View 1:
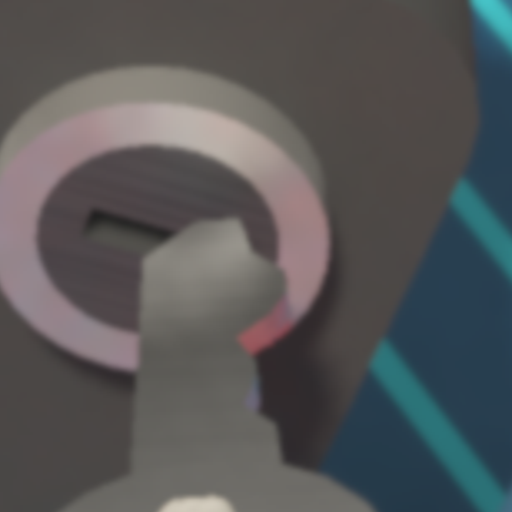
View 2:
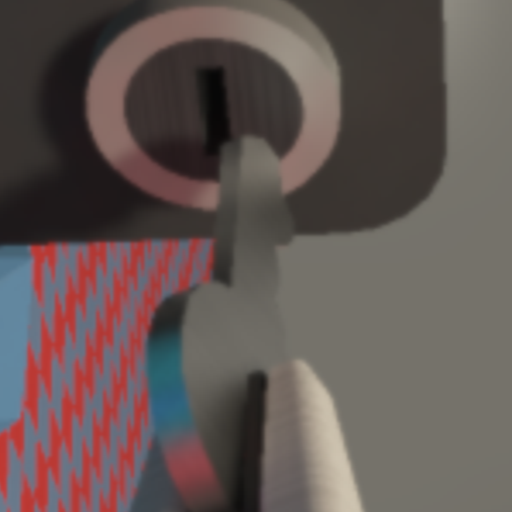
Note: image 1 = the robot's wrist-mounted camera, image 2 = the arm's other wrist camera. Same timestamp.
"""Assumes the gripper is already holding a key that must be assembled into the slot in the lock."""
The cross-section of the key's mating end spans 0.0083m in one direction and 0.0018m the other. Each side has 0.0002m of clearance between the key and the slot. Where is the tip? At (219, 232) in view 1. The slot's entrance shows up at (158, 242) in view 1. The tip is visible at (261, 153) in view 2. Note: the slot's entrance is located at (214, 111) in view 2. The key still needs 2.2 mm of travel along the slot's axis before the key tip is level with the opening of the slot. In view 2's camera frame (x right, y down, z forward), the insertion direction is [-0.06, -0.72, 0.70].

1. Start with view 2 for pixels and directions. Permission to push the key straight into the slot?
Not yet. Twist the key 26° clockwise, as seen from its tail end. Move the key 3.9 mm left and 2.2 mm toward the camera. Then push it straight in.
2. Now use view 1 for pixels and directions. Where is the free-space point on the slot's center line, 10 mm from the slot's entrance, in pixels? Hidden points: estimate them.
(152, 353)
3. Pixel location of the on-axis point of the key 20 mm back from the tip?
(210, 473)
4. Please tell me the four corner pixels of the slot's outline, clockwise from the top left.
(91, 206), (235, 248), (223, 277), (80, 236)
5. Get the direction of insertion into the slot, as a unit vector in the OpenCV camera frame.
[-0.06, -0.72, 0.70]
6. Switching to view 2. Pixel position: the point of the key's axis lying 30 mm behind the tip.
(242, 421)
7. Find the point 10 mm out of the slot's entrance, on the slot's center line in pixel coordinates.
(209, 192)
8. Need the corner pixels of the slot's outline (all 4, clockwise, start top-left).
(193, 67), (223, 66), (233, 155), (204, 156)
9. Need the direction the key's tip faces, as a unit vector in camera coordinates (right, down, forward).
[-0.04, -0.72, 0.69]
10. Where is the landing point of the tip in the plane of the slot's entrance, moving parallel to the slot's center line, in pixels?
(261, 136)
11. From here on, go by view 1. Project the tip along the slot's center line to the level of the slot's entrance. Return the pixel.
(220, 209)
